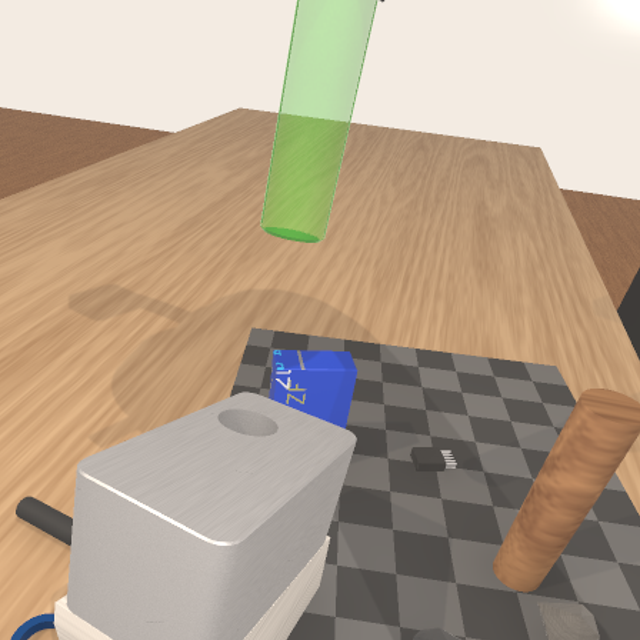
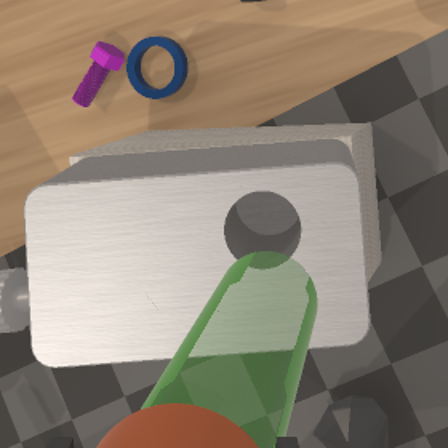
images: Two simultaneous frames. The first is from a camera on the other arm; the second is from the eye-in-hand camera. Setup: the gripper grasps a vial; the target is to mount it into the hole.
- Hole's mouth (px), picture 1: [248, 422]
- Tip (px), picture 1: [291, 234]
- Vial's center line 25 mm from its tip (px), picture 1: [309, 143]
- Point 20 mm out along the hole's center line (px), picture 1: [260, 367]
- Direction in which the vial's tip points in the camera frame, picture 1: [-0.17, 0.84, 0.51]
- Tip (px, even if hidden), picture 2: [268, 300]
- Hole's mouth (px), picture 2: [262, 229]
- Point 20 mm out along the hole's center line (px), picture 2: [257, 250]
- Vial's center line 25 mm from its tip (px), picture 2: [244, 354]
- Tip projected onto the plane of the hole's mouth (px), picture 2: [279, 223]
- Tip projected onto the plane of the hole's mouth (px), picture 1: [251, 417]
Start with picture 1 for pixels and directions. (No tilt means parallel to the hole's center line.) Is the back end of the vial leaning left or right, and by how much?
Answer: Left, 1.6°
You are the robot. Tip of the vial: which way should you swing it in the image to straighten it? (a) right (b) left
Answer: b
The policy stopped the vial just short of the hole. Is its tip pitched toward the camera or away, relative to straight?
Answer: Its tip is pitched away from the camera.
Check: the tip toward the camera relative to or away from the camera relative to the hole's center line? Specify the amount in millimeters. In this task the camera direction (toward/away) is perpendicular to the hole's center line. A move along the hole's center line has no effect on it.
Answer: 5.0 mm away
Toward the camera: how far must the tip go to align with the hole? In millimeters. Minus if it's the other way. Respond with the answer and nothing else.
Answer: +5.0
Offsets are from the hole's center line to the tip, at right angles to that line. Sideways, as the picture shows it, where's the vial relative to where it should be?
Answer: Too far right
